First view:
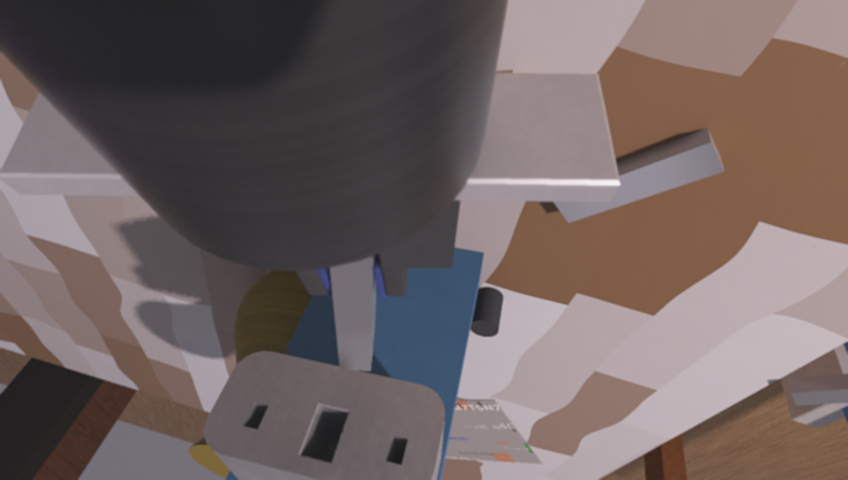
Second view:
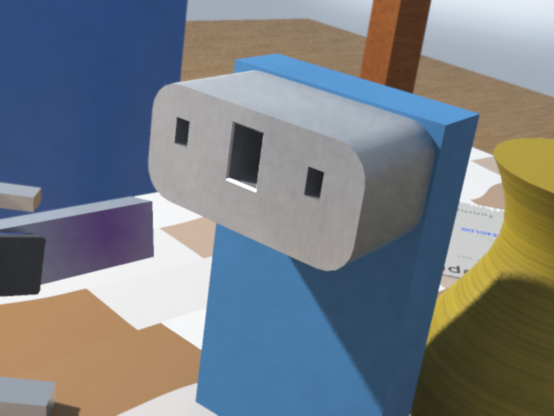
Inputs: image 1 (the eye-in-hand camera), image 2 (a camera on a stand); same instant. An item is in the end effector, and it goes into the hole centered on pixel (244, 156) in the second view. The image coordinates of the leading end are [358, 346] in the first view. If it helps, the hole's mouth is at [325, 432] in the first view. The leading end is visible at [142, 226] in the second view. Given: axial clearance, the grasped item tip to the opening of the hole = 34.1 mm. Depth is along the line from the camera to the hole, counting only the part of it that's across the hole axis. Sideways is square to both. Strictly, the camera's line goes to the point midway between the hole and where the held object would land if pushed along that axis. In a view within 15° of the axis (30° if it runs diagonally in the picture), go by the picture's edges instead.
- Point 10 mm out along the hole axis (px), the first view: [321, 421]
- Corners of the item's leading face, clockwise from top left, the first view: [345, 322], [375, 324], [370, 371], [339, 369]
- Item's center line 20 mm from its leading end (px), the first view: [357, 317]
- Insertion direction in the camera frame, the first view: [-0.01, 0.67, 0.74]
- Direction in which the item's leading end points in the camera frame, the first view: [-0.09, 0.62, 0.78]
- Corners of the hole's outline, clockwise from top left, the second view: [233, 123], [262, 133], [254, 189], [227, 178]
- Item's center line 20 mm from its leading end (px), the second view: [88, 237]
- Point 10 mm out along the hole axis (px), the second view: [224, 162]
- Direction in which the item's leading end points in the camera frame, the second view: [0.67, -0.15, 0.72]
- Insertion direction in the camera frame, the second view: [0.60, -0.23, 0.76]
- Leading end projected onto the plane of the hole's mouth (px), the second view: [215, 202]
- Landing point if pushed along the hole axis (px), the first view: [365, 390]

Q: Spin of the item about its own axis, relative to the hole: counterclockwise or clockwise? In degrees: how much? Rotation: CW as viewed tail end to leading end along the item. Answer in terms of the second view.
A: 12° counterclockwise

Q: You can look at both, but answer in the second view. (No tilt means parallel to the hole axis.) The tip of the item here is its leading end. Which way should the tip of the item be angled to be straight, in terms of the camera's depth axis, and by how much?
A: Away from the camera, 3°

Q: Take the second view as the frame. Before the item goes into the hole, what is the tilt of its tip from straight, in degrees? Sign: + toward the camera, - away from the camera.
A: +3°

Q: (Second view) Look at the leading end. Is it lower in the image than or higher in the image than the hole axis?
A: Lower

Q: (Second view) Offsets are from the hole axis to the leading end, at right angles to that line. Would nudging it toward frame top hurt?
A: No

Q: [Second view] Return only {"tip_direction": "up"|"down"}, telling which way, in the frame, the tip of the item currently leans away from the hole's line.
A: {"tip_direction": "down"}

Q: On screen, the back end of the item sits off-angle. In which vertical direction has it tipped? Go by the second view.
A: Up

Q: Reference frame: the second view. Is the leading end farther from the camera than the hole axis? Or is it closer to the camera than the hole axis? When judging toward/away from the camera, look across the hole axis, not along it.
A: Farther

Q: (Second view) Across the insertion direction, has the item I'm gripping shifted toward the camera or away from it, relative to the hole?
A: It has shifted away from the camera.
